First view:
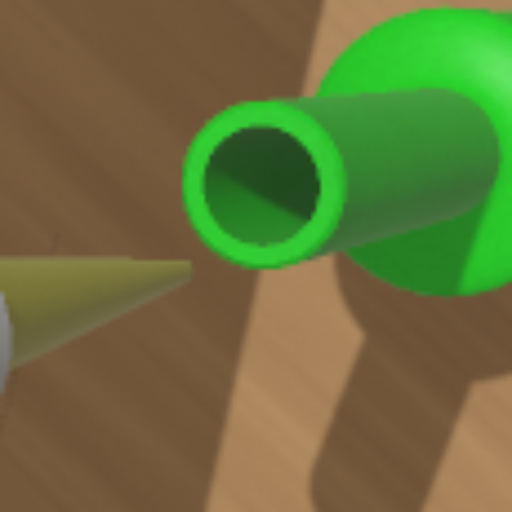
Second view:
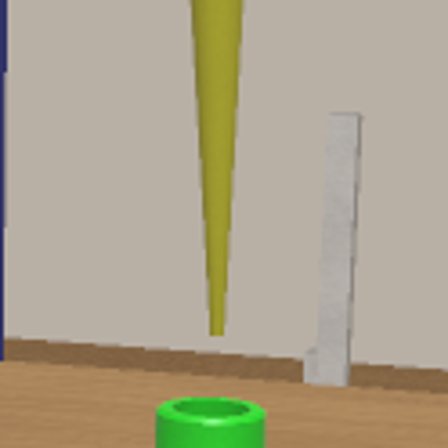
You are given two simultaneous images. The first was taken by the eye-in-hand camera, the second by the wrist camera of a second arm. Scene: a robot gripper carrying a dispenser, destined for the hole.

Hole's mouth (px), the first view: x=261, y=185
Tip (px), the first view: x=182, y=271
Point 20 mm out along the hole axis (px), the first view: x=168, y=202
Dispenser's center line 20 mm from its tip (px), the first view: x=95, y=291
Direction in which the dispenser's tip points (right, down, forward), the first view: [0.25, 0.02, 0.97]
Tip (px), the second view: x=217, y=335
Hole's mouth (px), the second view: x=211, y=407
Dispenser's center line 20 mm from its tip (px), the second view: x=217, y=146
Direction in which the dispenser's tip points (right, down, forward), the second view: [0.01, 0.97, 0.24]
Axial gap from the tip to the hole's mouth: 7 mm
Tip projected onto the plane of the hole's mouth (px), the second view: x=215, y=395
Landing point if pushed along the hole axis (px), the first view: x=212, y=263
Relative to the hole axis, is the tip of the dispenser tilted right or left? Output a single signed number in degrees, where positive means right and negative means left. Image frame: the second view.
2
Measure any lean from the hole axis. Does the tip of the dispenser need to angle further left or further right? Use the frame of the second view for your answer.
Further left
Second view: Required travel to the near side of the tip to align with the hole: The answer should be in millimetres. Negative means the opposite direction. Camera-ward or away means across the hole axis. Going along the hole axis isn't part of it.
6
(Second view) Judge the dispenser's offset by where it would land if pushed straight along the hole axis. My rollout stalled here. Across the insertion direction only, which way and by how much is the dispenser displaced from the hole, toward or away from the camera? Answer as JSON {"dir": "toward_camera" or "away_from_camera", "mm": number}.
{"dir": "away_from_camera", "mm": 6}
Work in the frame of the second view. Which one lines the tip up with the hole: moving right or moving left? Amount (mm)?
0 mm
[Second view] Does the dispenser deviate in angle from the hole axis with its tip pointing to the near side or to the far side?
Far side
